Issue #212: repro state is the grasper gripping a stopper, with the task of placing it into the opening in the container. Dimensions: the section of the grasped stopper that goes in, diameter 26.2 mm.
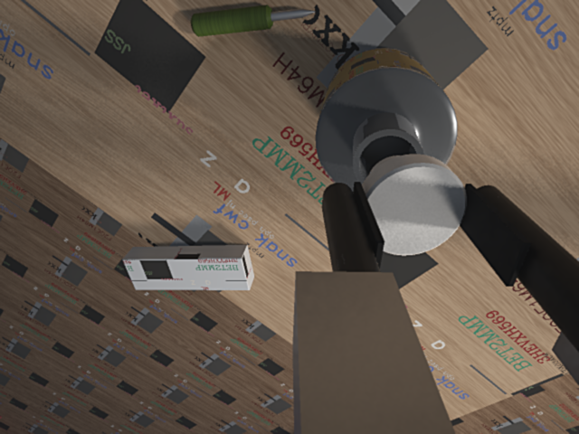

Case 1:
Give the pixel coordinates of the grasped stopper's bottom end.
(394, 181)
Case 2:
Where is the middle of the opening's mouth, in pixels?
(387, 163)
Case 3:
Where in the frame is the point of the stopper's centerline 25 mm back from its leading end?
(412, 211)
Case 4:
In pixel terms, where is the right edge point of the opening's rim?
(417, 156)
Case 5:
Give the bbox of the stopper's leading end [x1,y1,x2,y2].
[367, 155, 421, 204]
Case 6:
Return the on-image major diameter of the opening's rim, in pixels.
59 px
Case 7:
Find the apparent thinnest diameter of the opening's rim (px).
52 px
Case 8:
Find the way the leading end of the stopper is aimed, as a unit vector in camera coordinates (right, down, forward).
[-0.01, -0.50, 0.86]
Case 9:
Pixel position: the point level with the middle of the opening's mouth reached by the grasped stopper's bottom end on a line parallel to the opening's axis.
(389, 158)
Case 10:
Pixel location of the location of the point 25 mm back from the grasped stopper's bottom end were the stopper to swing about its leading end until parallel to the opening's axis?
(400, 212)
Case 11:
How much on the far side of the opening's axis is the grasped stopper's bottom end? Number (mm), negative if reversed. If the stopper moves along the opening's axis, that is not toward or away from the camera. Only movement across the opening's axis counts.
-2.4
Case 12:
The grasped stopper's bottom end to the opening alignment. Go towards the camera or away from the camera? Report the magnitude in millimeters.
away, 2.4 mm
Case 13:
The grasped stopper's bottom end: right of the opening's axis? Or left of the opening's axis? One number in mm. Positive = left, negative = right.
-1.2
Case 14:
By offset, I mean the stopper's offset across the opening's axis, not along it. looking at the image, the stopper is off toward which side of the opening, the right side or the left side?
the right side
